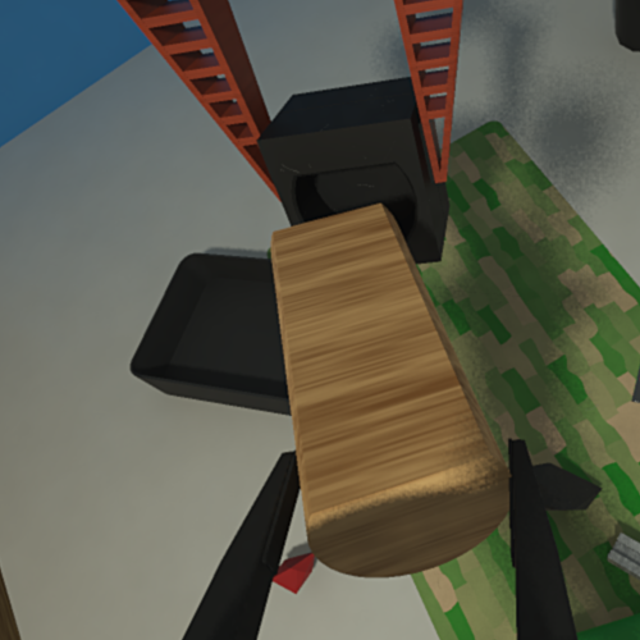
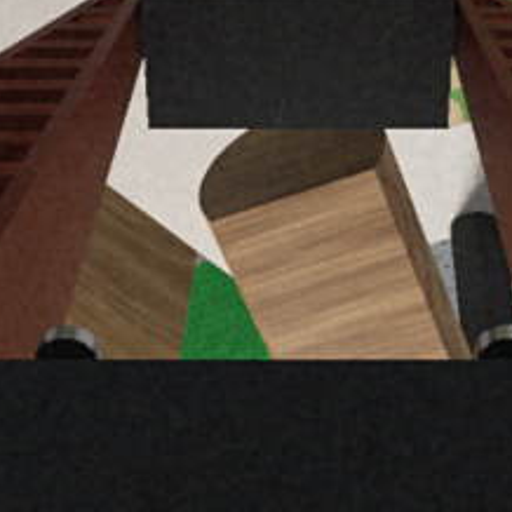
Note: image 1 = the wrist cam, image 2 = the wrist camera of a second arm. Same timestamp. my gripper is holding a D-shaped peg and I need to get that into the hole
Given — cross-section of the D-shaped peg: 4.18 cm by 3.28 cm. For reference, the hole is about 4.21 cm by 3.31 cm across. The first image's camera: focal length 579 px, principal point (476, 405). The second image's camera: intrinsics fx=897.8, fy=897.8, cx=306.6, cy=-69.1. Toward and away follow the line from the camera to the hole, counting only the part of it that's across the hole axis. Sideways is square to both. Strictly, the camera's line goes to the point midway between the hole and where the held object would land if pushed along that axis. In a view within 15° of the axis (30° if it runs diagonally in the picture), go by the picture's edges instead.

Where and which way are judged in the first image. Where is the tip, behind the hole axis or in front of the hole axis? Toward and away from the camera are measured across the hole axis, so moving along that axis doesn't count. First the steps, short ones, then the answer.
The first image: tip at (338, 250), hole at (355, 205)
The second image: tip at (291, 161), hole at (299, 62)
Let g be the gap along the axis, d the offset away from the first image's camera, and s the offset to the right in the first image
s ≈ 0.4 mm
In the first image it looks 15.2 mm out along the axis: 0.49 g + 0.87 d = 15.2
In the second image it looks 20.5 mm out along the axis: 0.9 g - 0.35 d - 0.25 s = 20.5
Solving: g = 24.3 mm, d = 3.8 mm
Final answer: behind

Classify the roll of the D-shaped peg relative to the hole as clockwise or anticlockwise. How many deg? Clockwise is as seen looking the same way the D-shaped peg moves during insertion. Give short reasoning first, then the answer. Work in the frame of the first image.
Across its tip, its midline runs from (275, 267) to (400, 234)
Matched to the hole, that would run from (275, 269) to (399, 232)
So it's rolled about 2° clockwise
Final answer: clockwise, 2°

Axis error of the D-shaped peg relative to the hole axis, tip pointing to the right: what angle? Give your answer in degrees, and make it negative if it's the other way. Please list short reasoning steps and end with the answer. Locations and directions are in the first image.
Tip at (338, 250)
50 mm back along its center line: (365, 343)
If it were straight, that would be at (299, 350)
The difference has a component of 58.2 px to the right
At about 3.9 px/mm, that's 58.2 / 3.9 = 14.9 mm
Its back end leans asin(14.9 / 50) = 17° that way, so its tip points to the left
Final answer: -17

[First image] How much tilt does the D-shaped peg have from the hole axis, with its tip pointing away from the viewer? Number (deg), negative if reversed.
10
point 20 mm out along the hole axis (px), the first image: (343, 234)
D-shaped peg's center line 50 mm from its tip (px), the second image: (366, 337)
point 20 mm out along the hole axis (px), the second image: (299, 151)
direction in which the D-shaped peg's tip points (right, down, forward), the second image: [-0.34, -0.88, -0.32]
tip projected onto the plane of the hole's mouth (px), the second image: (290, 55)
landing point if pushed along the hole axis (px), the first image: (352, 214)

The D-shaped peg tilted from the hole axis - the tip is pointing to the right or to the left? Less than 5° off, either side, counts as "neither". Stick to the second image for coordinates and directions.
left

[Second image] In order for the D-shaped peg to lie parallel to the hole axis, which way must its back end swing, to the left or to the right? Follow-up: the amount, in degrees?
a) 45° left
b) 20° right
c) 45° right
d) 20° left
d

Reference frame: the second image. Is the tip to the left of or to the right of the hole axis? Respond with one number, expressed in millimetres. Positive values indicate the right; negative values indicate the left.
-1.8

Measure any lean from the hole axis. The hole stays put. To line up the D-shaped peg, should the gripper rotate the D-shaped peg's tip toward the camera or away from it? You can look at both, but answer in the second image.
Rotate the tip 2° away from the camera.

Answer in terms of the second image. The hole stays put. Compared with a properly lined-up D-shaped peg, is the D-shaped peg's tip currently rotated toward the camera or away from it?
The tip is rotated 2° toward the camera.
